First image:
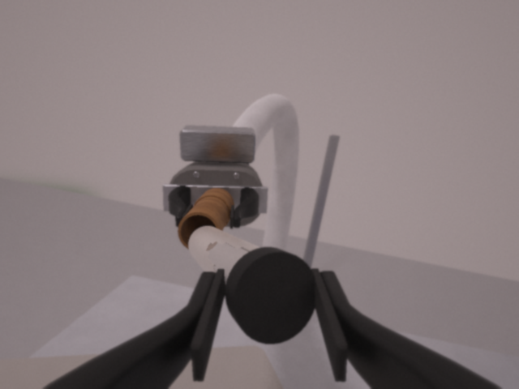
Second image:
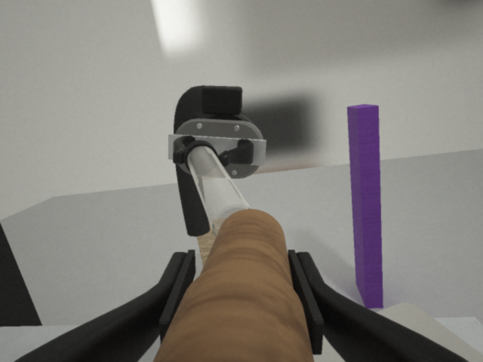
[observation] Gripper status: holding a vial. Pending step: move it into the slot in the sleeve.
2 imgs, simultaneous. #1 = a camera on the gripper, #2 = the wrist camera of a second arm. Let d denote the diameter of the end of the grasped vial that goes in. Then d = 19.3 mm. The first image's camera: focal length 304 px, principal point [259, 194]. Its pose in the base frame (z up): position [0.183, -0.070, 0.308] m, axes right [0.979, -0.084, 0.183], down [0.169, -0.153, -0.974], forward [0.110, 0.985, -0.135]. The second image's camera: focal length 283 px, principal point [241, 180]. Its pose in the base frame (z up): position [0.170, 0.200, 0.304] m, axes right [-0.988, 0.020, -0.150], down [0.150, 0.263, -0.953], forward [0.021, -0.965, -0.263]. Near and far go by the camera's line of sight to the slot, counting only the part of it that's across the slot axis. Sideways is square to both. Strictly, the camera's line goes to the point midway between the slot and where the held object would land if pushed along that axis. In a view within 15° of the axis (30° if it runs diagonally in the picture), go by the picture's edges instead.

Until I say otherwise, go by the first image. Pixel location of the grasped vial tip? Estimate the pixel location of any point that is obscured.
[206, 243]
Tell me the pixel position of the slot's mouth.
[198, 232]
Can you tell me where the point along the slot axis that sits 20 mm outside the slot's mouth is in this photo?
[190, 245]
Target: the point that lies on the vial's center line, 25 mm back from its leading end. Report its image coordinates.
[217, 251]
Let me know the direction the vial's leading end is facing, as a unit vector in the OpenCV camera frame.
[-0.36, 0.00, 0.93]
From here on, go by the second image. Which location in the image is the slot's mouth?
[251, 241]
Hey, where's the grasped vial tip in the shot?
[234, 225]
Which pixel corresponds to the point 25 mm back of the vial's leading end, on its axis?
[221, 198]
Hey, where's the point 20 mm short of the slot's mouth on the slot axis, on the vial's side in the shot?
[253, 222]
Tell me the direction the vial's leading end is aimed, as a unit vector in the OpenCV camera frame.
[0.29, 0.40, -0.87]
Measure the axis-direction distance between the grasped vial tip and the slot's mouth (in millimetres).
16.6 mm
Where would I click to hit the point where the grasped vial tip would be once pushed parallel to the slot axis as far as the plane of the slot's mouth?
[230, 241]
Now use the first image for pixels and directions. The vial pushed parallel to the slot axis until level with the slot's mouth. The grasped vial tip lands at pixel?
[211, 233]
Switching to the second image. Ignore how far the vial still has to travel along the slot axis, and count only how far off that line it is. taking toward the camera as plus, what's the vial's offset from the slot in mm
-1.8 mm
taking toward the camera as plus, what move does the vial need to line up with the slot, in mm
+1.8 mm
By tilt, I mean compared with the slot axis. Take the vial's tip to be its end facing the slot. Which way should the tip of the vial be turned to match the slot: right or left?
Left
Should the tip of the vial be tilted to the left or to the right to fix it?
The tip should be tilted to the left.
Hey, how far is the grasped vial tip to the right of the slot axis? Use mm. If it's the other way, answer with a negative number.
-7.5
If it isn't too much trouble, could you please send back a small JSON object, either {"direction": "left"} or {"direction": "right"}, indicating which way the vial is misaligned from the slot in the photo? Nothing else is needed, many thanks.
{"direction": "left"}
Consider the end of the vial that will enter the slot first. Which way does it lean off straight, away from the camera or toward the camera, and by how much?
Away from the camera, 8.6°
